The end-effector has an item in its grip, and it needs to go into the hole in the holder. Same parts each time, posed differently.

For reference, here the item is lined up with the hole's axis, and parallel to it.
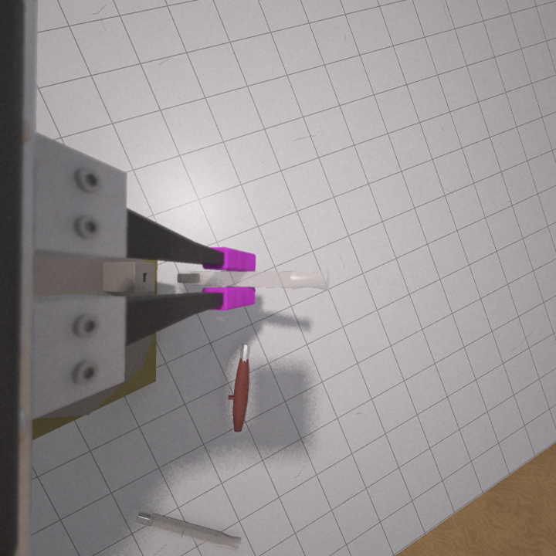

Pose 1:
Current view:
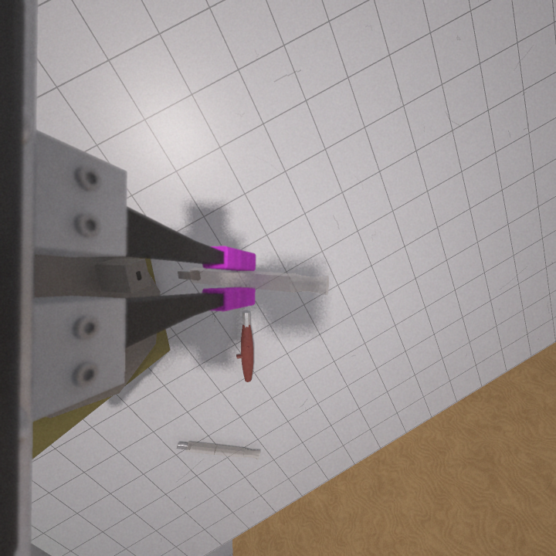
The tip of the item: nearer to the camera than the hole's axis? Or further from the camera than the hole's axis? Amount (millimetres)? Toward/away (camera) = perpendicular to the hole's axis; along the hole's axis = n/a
0 mm
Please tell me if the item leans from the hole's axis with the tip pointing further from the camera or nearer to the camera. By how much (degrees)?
further, 0.5°
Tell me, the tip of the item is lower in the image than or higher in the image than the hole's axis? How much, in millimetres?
higher, 2 mm
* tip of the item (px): [179, 274]
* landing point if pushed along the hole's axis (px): [138, 272]

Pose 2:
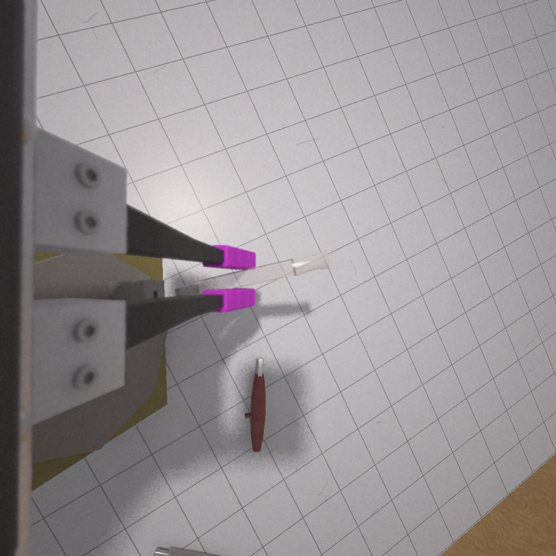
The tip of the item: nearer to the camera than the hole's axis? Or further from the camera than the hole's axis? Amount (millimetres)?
further, 2 mm
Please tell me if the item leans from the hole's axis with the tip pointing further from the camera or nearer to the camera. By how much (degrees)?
nearer, 3.8°
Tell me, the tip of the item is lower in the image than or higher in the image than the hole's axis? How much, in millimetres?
higher, 1 mm
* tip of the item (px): [177, 292]
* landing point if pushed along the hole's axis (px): [158, 293]

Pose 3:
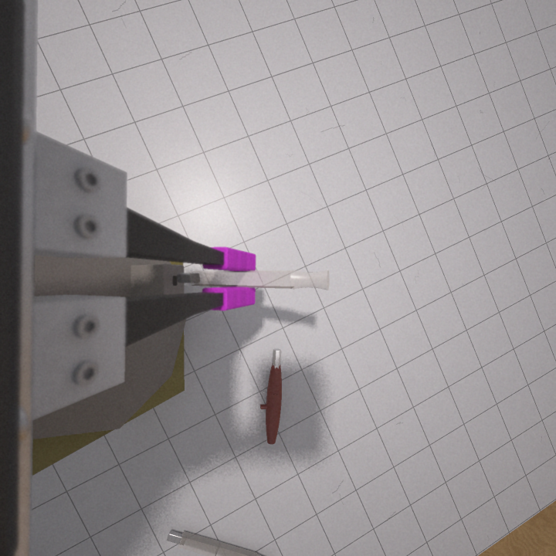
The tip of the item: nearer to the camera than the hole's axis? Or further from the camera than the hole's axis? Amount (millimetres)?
further, 3 mm
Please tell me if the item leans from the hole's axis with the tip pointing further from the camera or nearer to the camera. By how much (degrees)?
nearer, 2.7°
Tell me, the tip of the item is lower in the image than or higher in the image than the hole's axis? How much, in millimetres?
higher, 1 mm
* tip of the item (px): [179, 277]
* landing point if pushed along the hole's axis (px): [178, 277]

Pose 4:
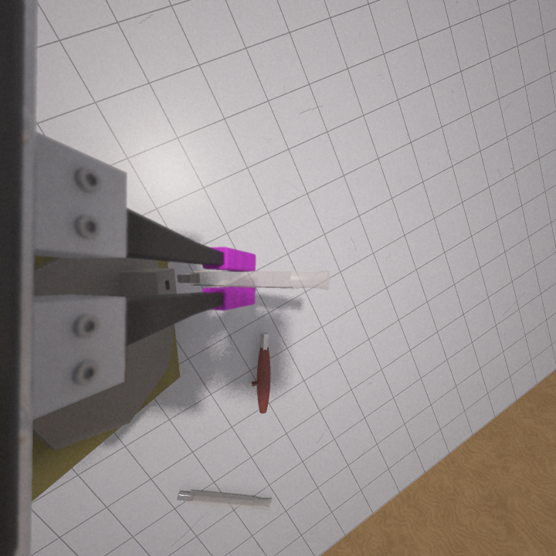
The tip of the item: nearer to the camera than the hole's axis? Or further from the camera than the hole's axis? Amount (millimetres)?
further, 1 mm
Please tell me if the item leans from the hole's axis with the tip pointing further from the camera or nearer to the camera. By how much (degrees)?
further, 3.9°
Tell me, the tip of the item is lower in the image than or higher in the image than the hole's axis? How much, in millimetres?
higher, 3 mm
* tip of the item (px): [179, 278]
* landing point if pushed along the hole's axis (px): [169, 278]
